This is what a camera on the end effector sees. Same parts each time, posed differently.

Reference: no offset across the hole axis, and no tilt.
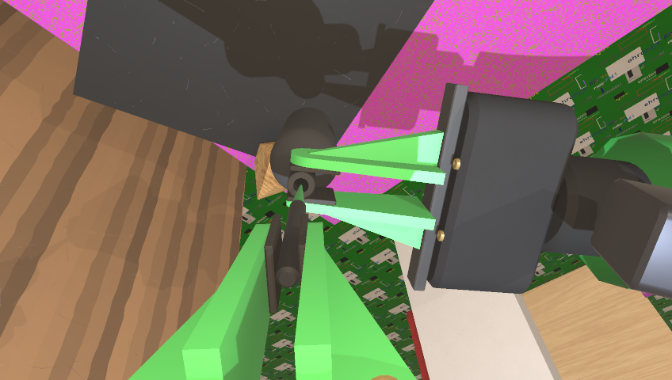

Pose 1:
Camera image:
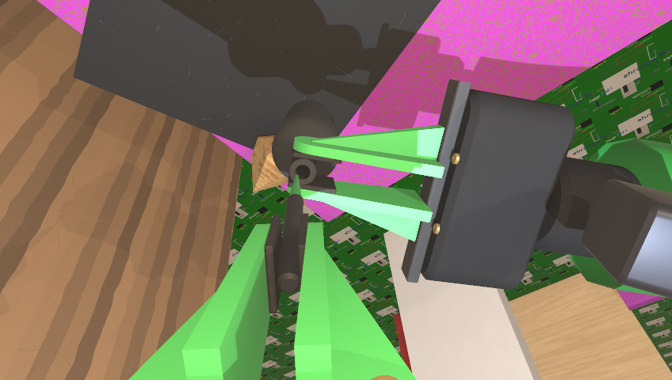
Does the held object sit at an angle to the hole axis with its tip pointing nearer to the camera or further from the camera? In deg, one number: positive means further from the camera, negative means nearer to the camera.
-4
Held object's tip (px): (296, 175)
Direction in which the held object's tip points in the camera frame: [-0.05, -0.39, 0.92]
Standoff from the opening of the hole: 5.4 mm

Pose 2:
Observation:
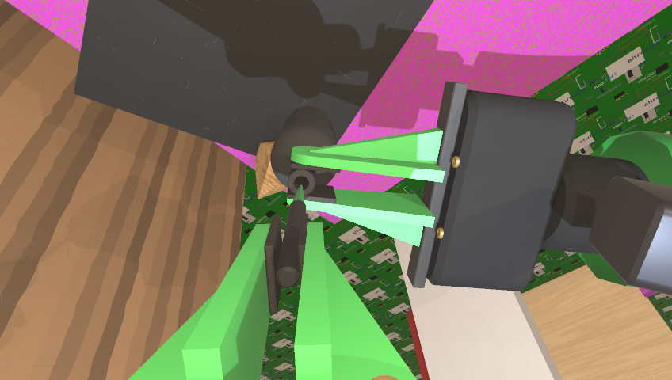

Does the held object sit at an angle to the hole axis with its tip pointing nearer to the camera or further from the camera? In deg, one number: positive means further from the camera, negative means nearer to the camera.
0

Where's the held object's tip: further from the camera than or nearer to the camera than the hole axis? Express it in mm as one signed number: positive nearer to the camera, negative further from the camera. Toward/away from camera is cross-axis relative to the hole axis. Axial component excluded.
-0.6
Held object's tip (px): (301, 185)
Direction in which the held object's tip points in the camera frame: [-0.03, -0.31, 0.95]
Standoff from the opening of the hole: 2.0 mm

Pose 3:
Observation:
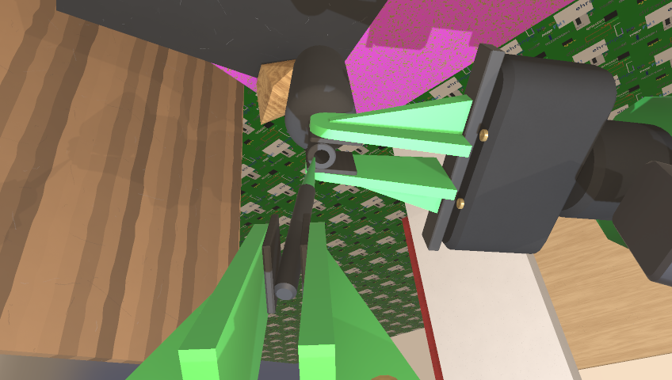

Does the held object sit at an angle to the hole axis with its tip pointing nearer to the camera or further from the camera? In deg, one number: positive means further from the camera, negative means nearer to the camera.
0

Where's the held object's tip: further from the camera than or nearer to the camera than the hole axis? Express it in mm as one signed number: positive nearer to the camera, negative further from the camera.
-0.4
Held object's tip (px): (314, 158)
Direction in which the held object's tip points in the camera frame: [0.06, -0.52, 0.85]
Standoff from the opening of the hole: 0.2 mm
